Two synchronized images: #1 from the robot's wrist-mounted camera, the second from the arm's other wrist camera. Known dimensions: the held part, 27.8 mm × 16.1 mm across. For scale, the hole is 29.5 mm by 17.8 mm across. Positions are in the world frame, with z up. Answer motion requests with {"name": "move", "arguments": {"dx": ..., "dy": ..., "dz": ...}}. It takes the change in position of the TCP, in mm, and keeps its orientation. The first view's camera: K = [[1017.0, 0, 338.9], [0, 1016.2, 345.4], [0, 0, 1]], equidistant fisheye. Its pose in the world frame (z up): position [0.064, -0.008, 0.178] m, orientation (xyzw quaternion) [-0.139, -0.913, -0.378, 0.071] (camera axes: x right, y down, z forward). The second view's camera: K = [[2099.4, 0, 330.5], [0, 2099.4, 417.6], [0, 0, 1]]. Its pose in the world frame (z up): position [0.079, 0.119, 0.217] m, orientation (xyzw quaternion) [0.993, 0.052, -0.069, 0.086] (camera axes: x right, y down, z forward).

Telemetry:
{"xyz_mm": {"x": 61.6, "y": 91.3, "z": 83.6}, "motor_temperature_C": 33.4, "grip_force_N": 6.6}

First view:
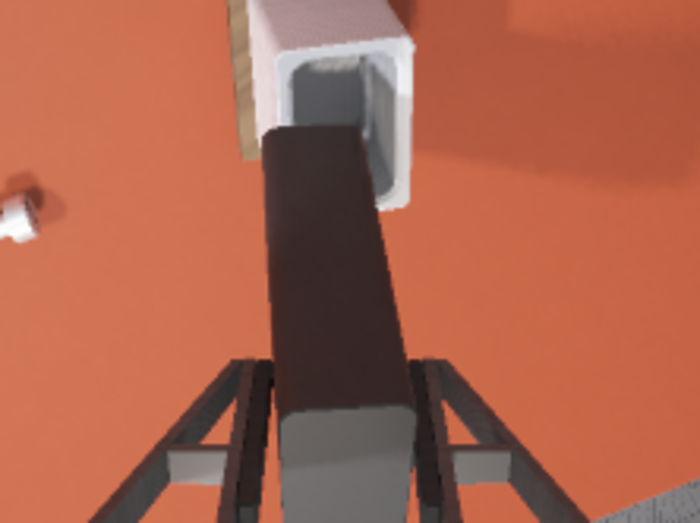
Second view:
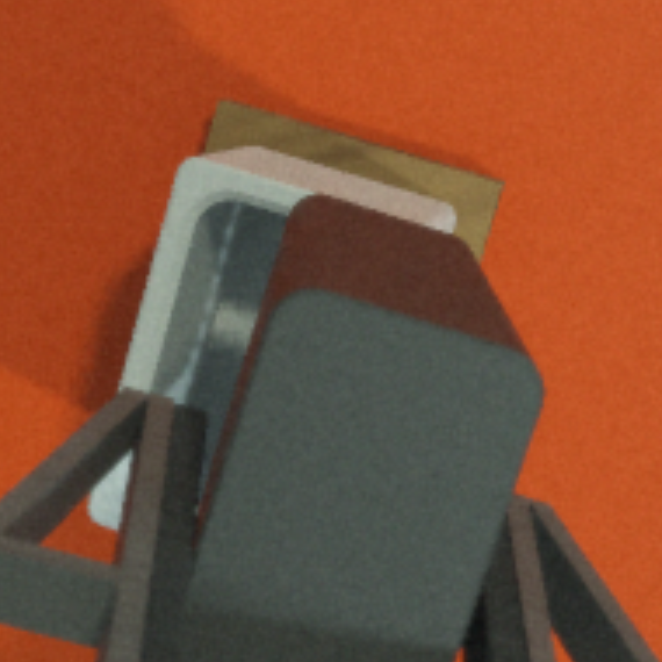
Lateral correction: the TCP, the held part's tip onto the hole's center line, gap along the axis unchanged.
{"name": "move", "arguments": {"dx": -9.0, "dy": -3.0, "dz": 0.0}}
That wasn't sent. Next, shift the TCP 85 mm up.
{"name": "move", "arguments": {"dx": 0.0, "dy": 0.0, "dz": 85.0}}
